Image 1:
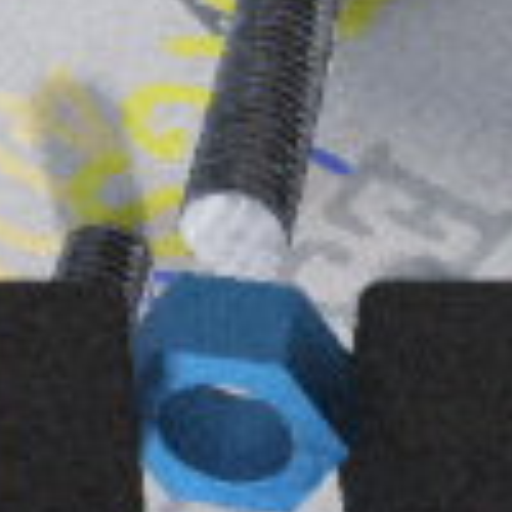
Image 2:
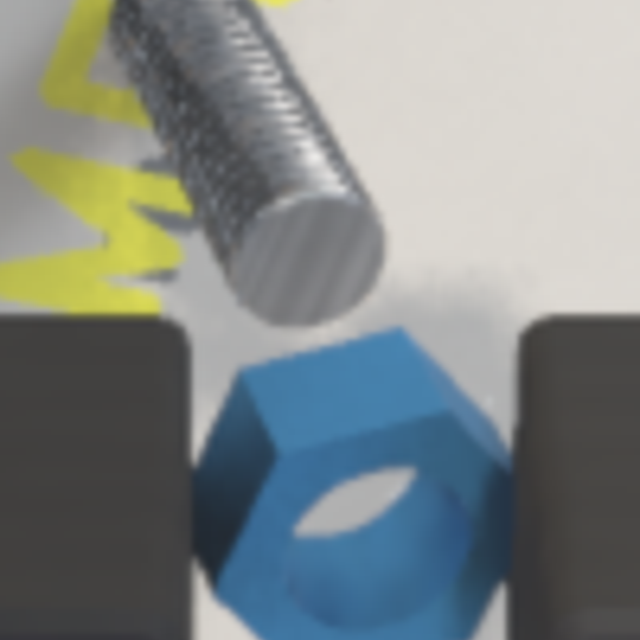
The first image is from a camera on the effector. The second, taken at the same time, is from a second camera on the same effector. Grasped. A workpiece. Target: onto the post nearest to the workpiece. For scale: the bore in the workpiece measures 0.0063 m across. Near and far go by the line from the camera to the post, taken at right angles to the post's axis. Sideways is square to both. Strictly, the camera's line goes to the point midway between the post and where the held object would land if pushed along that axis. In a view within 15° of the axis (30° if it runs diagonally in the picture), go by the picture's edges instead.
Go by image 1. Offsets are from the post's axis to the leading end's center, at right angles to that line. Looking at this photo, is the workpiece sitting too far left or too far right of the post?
It's sitting too far right.

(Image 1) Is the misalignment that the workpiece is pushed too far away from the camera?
No

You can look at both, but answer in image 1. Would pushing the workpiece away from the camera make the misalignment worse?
No

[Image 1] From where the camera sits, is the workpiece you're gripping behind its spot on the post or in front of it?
In front
